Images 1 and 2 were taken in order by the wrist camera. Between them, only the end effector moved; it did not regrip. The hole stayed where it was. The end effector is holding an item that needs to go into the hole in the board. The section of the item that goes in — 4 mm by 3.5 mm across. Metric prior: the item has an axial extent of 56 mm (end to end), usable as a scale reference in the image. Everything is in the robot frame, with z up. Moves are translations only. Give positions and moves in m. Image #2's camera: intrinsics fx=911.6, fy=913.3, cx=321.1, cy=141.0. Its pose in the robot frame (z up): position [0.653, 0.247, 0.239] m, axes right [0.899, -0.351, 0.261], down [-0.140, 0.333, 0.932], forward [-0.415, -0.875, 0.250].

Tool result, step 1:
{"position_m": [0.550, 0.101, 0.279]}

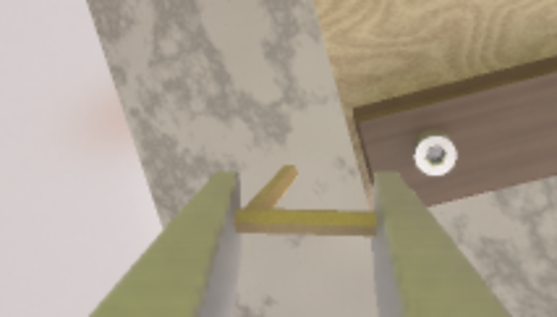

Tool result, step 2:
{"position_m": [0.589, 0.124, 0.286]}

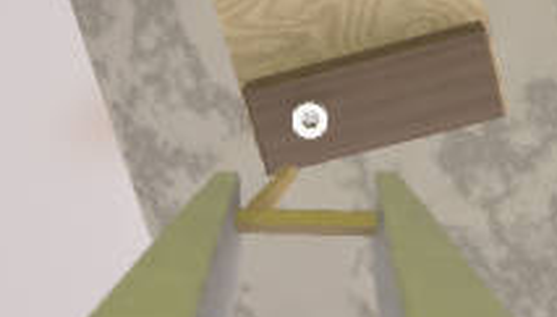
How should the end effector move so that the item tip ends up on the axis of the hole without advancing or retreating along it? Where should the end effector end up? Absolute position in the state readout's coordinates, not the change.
[0.591, 0.123, 0.288]

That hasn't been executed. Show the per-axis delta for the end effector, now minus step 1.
[0.039, 0.023, 0.007]

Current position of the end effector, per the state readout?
[0.589, 0.124, 0.286]
